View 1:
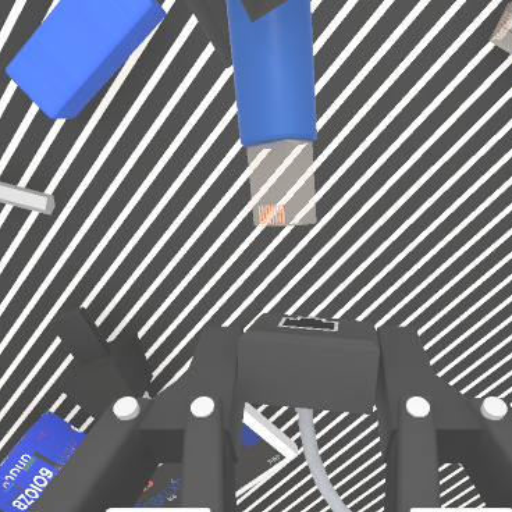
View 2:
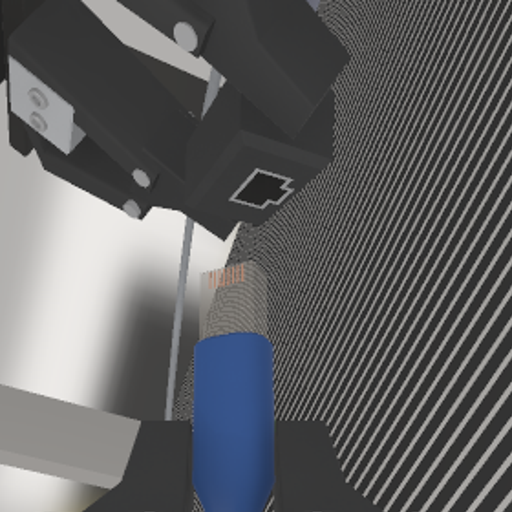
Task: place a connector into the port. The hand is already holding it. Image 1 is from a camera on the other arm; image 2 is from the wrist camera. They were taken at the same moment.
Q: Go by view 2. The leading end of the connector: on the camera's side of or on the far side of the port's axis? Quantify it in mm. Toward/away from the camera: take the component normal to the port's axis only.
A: 8.6 mm to the camera's side
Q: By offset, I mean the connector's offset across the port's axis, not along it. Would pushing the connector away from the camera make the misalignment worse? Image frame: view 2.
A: No
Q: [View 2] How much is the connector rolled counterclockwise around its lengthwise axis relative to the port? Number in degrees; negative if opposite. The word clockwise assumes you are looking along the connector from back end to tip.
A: -39
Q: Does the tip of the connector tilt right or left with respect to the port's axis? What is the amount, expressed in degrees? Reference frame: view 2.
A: 1 degree left
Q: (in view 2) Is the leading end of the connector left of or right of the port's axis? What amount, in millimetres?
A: 5.0 mm left
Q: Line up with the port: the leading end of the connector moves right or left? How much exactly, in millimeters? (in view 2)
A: 5.0 mm right
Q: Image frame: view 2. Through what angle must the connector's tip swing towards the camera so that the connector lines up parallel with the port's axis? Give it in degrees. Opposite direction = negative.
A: 7
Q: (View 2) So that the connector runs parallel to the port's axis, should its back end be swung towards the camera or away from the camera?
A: Away
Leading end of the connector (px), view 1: [284, 225]
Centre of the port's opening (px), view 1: [309, 324]
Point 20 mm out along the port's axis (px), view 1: [314, 236]
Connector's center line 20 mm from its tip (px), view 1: [276, 114]
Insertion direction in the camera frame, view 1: [-0.06, 0.95, 0.31]
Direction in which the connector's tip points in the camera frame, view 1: [0.06, 0.94, 0.32]
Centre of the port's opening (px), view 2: [259, 189]
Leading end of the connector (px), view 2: [233, 274]
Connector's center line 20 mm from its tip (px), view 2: [233, 369]
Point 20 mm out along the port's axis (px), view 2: [257, 279]
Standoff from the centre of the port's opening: 22.4 mm
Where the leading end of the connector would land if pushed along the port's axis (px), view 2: [236, 166]
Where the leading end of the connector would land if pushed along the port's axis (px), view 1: [280, 331]
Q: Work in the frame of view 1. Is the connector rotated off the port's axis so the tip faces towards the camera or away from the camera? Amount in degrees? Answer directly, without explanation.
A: 1 degree away
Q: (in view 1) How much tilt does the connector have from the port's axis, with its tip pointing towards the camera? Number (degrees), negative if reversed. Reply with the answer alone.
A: -1
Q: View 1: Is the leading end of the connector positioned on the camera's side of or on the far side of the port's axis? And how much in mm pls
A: 7.6 mm to the camera's side
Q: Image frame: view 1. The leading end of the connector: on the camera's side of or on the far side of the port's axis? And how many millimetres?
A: 7.6 mm to the camera's side
